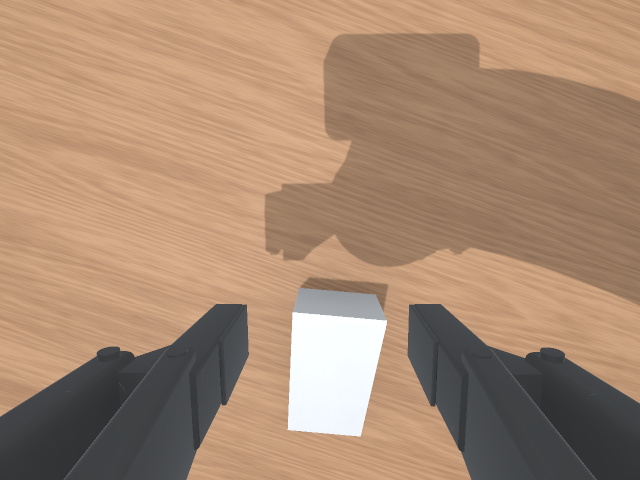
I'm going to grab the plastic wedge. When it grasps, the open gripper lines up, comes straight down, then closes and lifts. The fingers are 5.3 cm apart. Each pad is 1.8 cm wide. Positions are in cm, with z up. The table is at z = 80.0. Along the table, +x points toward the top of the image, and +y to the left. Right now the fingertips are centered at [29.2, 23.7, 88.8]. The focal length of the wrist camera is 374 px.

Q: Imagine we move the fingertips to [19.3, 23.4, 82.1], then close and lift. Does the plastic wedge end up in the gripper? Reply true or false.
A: false

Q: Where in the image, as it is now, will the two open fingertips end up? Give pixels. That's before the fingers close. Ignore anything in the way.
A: [284, 452] and [380, 453]

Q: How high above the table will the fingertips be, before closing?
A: 2.1 cm
